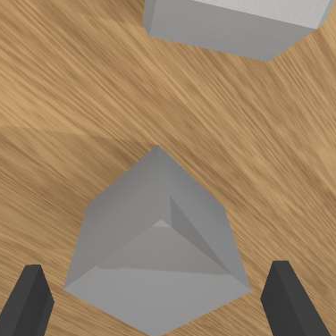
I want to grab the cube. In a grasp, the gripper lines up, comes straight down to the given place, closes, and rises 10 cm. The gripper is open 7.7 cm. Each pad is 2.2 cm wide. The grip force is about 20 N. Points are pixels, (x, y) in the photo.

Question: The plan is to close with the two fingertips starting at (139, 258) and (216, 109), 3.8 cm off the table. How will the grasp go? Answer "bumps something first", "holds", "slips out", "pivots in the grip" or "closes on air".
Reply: bumps something first
